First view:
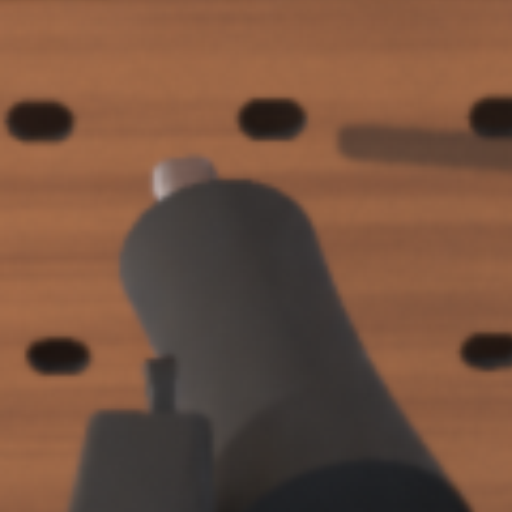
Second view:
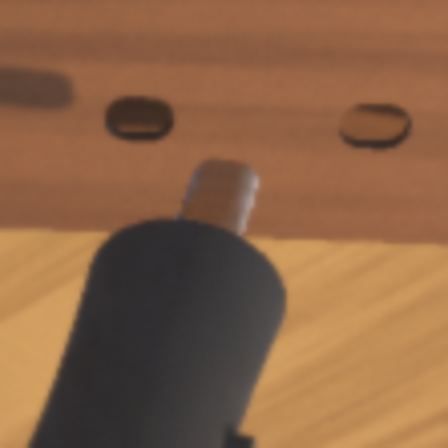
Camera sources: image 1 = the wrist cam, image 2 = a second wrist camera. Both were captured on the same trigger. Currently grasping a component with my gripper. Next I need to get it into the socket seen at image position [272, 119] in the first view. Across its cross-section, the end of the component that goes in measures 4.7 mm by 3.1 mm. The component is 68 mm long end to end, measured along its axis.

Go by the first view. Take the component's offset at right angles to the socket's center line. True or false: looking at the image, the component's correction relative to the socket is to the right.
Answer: True
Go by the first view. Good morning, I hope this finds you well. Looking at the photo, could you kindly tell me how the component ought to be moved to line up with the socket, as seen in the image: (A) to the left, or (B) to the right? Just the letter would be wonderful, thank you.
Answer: B
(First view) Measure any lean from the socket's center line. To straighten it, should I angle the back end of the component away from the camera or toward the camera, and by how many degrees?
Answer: Away from the camera, 7 degrees
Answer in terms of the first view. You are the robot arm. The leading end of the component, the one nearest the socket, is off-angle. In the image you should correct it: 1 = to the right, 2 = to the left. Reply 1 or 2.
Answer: 1
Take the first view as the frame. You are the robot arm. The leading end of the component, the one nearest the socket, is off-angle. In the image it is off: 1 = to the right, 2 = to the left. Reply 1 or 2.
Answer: 2
